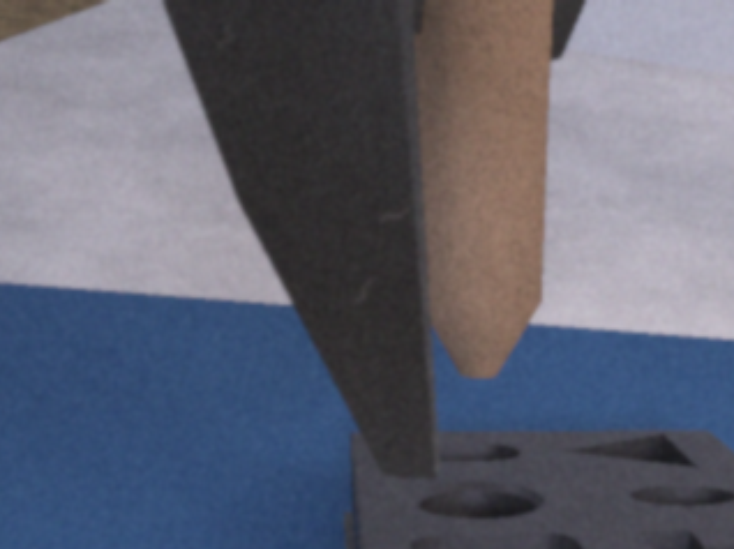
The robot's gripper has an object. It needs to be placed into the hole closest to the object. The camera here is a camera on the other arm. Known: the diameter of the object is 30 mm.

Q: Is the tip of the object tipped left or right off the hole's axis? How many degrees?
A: left, 1°
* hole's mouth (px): [477, 499]
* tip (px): [478, 374]
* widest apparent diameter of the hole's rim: 119 px
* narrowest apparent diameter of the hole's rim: 33 px
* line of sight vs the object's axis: 78°
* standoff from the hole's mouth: 31.5 mm
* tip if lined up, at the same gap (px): [478, 374]
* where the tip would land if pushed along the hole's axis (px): [477, 499]
